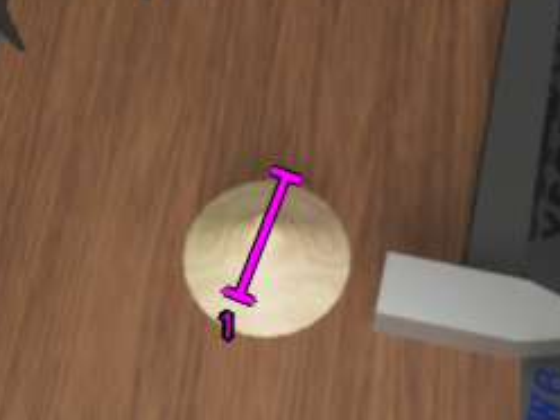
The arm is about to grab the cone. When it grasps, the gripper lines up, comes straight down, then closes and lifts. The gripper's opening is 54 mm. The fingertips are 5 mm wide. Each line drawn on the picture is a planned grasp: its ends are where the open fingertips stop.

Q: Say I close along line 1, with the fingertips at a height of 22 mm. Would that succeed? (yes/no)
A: no
